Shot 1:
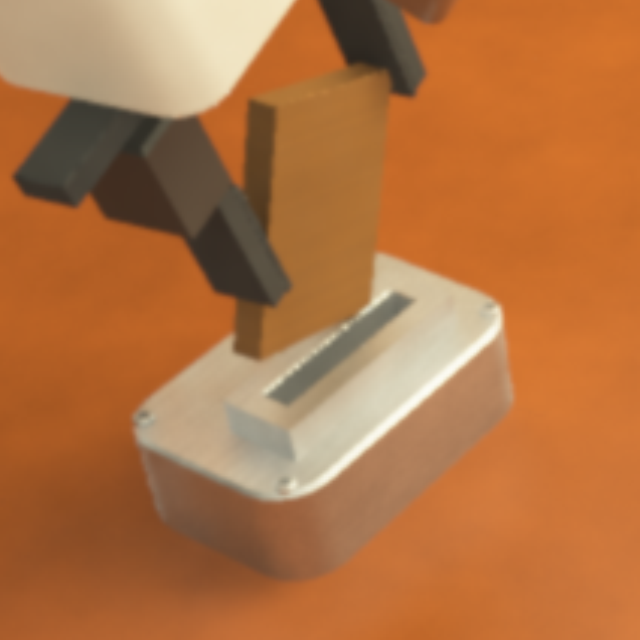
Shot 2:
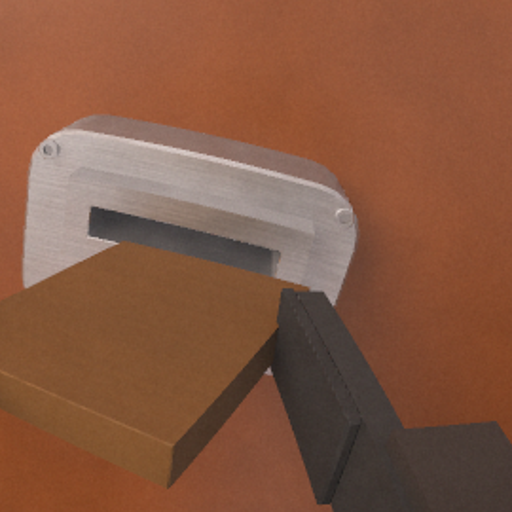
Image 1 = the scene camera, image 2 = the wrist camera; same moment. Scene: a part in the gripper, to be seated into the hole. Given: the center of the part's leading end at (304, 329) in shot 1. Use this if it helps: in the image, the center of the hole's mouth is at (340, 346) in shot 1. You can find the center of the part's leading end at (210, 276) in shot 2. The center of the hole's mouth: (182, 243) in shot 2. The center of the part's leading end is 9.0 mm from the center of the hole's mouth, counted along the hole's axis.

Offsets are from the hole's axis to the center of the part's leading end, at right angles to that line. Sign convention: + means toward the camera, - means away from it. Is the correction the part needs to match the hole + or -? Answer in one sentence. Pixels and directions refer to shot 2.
The correction is +.
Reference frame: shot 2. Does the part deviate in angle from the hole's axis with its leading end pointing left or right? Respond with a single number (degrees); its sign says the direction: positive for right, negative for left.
20
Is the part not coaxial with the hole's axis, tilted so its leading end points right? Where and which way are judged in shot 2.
Yes
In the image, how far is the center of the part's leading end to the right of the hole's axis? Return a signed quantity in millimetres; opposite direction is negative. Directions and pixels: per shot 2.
7
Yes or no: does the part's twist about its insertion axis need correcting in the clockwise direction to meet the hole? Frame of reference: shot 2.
Yes
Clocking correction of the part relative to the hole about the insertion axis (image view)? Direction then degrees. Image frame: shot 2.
CW 9 deg
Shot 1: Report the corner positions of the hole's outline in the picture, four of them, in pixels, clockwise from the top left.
(262, 394), (391, 290), (415, 300), (287, 406)
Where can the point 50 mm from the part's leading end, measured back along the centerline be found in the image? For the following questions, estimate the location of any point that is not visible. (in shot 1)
(321, 103)
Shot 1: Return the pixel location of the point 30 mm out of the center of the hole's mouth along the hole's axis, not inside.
(318, 234)
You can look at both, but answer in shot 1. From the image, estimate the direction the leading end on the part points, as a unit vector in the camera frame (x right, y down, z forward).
[-0.16, 0.89, 0.42]
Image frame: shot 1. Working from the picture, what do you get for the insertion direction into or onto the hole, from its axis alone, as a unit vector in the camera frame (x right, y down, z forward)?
[0.03, 0.74, 0.68]
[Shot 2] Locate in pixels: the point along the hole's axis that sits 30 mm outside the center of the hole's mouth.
(159, 307)
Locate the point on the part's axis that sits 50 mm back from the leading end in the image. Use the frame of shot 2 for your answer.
(52, 390)
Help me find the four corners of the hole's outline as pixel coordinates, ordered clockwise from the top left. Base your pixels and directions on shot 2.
(91, 206), (281, 252), (272, 282), (87, 236)
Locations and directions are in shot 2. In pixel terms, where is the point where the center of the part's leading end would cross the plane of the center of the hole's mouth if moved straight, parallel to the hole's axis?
(213, 259)
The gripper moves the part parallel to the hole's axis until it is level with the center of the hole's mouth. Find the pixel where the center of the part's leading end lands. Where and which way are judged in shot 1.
(311, 361)
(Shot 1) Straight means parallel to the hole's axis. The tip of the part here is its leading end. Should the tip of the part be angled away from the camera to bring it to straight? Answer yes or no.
yes
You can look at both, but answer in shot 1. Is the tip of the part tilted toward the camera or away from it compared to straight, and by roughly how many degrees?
Toward the camera, 14°
